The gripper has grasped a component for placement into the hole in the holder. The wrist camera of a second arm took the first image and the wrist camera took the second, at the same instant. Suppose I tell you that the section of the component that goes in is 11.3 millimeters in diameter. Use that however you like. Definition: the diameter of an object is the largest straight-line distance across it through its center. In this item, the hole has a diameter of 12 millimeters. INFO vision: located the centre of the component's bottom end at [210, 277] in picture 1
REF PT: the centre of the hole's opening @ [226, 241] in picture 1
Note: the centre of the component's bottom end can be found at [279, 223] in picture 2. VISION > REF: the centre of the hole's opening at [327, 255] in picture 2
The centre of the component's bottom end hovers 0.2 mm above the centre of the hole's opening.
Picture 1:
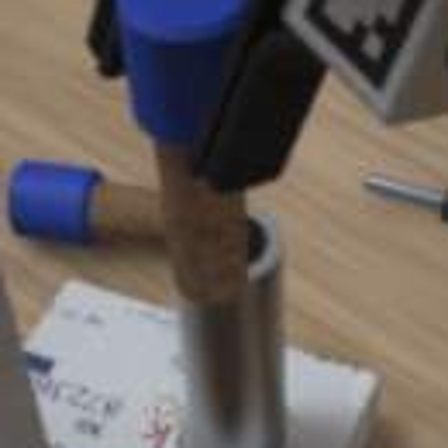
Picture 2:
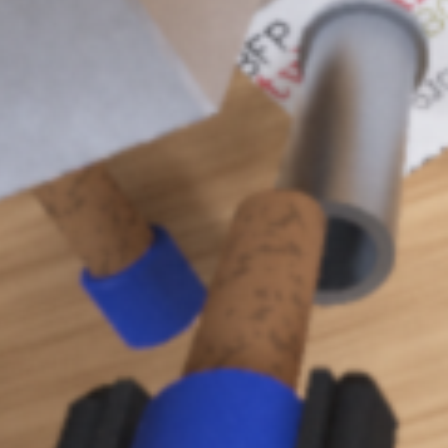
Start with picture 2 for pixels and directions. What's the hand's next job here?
Shift the component 6 mm to the right and 4 mm away from the viewer. Then guide it straight in.
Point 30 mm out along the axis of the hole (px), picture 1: [214, 67]
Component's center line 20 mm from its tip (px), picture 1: [201, 167]
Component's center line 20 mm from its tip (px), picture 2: [248, 349]
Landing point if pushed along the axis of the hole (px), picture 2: [279, 223]
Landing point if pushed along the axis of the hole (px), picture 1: [210, 277]
